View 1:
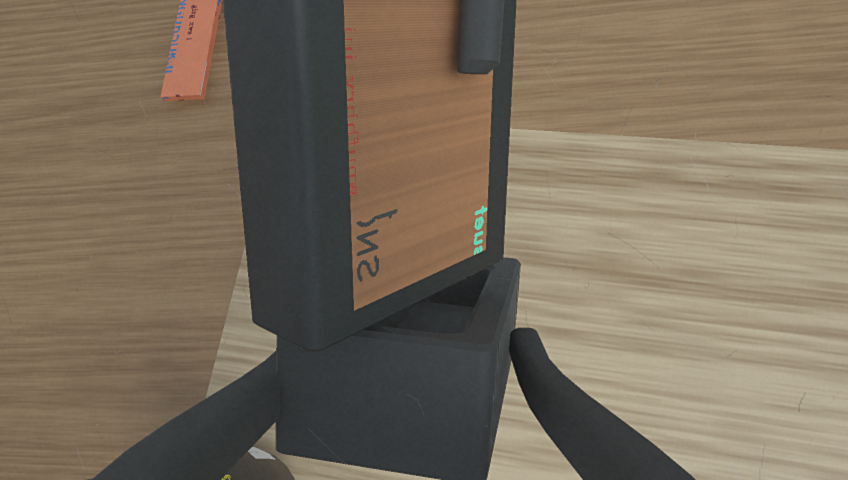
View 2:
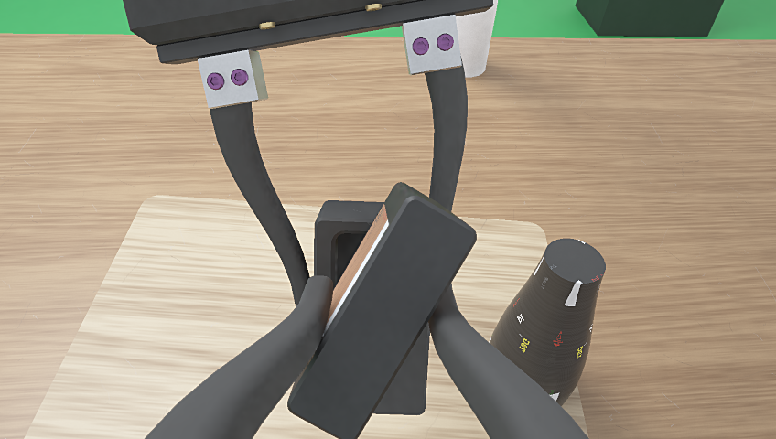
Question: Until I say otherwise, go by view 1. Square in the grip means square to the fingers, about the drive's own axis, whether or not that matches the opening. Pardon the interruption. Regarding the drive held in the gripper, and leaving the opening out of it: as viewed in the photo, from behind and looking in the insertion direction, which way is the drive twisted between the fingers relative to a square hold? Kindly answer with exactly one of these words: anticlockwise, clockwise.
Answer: clockwise

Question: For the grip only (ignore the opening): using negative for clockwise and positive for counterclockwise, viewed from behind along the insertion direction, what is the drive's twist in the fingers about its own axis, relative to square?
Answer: -28°

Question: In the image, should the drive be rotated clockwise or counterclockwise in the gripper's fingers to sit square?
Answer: counterclockwise

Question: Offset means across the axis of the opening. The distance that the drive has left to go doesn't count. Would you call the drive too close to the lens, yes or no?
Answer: Yes

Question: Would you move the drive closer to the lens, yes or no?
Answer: No

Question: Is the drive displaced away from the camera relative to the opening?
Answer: No

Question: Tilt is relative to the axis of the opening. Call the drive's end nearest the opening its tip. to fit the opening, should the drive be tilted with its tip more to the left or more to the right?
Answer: left

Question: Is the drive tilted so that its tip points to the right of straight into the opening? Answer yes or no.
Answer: yes

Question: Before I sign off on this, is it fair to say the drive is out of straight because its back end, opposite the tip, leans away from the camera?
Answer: No

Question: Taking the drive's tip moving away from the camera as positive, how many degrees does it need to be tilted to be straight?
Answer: -9°

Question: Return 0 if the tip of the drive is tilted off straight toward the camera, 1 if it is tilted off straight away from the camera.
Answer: 1

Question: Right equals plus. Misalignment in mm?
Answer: -9.2 mm

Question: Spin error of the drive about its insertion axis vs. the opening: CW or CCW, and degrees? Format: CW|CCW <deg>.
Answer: CW 28

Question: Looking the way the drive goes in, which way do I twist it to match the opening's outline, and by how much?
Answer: Counterclockwise, 28°
